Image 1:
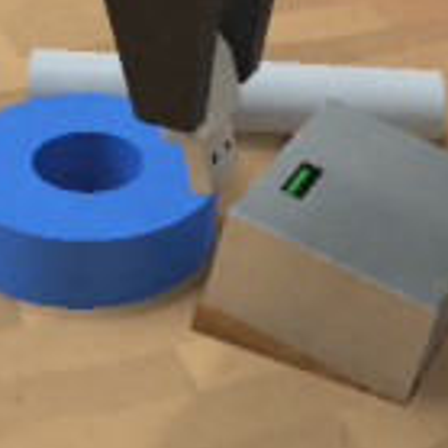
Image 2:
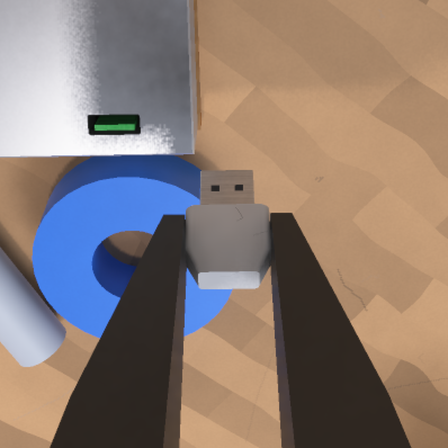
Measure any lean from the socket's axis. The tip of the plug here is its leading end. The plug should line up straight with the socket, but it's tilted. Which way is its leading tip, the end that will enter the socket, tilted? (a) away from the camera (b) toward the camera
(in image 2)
b

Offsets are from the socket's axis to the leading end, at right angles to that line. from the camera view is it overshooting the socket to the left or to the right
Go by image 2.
to the right

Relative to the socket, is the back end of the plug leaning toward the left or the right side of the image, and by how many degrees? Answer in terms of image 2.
Toward the right side, 7 degrees

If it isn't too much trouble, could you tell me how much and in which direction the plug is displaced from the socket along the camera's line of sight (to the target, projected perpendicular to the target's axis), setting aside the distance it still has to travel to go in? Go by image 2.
2.6 mm away from the camera

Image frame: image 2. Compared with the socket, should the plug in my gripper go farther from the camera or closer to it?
It should go closer to the camera.
